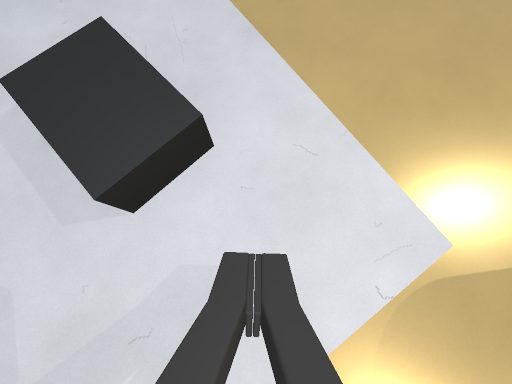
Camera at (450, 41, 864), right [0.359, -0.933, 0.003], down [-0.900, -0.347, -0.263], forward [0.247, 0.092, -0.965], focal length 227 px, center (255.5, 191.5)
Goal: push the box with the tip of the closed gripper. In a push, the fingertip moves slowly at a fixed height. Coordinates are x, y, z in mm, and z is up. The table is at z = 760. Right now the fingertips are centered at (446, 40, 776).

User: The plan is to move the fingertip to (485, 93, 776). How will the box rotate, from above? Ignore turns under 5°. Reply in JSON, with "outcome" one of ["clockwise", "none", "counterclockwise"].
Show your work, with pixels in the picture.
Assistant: The push goes from (254, 265) to (174, 132).
In the picture, it goes mostly up.
The center of mass is at (117, 116). Projected to the push's height, it's at (114, 113).
The push's line passes right of the center of mass.
Pushing up, right of the center of mass, turns it counterclockwise.
Answer: {"outcome": "counterclockwise"}
